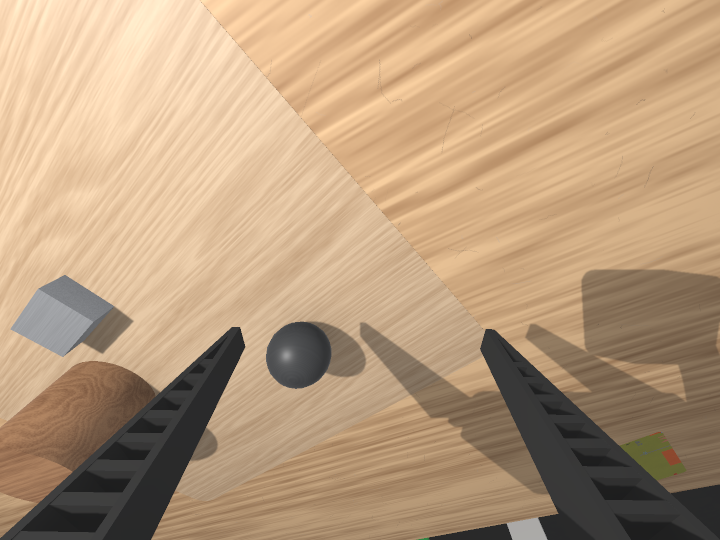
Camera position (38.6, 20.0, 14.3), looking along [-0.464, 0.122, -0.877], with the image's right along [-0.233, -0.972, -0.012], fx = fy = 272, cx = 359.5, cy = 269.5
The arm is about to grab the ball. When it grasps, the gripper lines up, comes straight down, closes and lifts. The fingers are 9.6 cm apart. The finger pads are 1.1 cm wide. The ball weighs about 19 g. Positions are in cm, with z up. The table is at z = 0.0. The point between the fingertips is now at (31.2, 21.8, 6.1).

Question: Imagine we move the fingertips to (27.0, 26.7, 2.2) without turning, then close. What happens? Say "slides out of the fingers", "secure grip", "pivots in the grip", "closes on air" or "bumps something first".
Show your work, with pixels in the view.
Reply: Open fingertips: (223, 357) and (377, 358)
Their height above the table: 2.2 cm
Way in: clear.
The fingers overlap it by 1.7 cm from their tips.
Width at the pads: 3.8 cm
Once gripped, the pads press on it about 10° from head-on.
Weight: about 19 g
Center of mass: (299, 353), 0.1 cm horizontally from the middle of where it's gripped
The pads can hold that.
Answer: secure grip

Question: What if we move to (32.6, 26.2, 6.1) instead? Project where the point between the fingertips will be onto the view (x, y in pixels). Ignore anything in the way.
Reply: (244, 330)

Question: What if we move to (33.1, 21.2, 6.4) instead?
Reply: (365, 301)
